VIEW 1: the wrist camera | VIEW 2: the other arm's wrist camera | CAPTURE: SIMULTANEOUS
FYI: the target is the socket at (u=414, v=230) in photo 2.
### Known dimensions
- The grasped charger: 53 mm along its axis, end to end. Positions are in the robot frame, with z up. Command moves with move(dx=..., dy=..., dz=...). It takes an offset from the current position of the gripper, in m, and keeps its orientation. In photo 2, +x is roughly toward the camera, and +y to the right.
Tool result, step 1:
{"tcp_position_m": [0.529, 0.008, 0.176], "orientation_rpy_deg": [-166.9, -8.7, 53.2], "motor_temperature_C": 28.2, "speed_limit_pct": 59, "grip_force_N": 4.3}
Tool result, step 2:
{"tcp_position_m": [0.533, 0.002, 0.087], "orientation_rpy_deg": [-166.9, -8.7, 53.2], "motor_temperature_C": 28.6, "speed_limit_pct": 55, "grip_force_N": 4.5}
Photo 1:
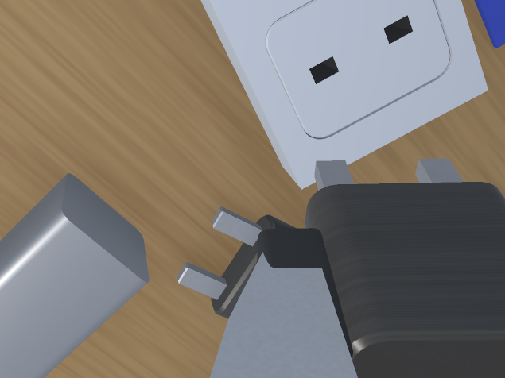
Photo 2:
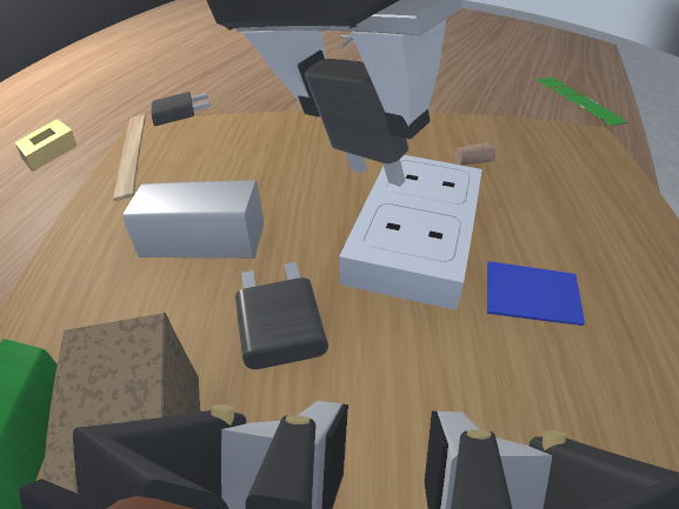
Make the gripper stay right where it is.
move(dx=0.000, dy=0.000, dz=0.000)
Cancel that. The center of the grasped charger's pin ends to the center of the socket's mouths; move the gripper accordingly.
move(dx=-0.009, dy=0.019, dz=-0.037)
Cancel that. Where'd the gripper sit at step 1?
[0.529, 0.008, 0.176]
